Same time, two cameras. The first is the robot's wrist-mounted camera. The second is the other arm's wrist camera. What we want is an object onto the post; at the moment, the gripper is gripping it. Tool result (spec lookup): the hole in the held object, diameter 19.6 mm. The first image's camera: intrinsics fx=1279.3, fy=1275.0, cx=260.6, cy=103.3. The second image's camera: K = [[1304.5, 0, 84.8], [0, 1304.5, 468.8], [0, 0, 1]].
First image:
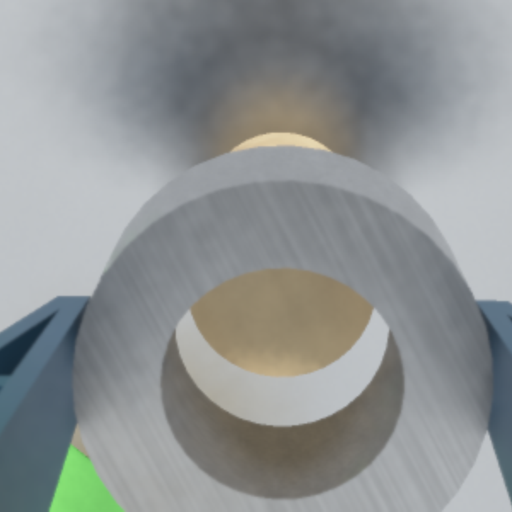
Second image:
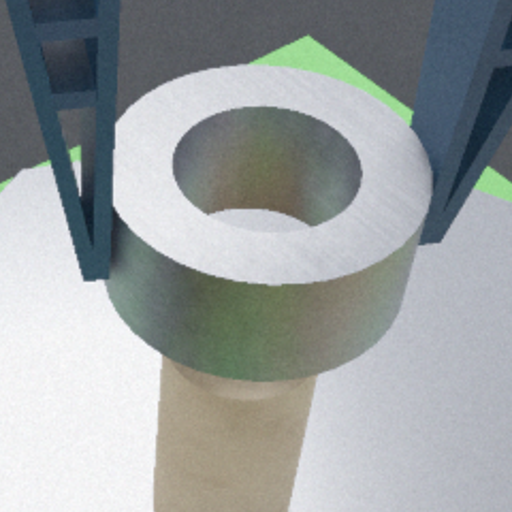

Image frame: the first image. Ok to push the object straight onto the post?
Yes. It's lined up and straight, so guide it straight on.
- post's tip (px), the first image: [281, 287]
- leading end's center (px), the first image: [281, 325]
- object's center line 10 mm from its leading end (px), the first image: [282, 364]
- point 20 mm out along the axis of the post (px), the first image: [282, 358]
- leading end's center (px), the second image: [252, 268]
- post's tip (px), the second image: [242, 338]
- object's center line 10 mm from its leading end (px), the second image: [262, 200]
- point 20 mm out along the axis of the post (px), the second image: [260, 211]
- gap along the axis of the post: 11.6 mm
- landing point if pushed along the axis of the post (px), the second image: [242, 338]
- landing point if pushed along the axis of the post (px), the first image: [281, 287]
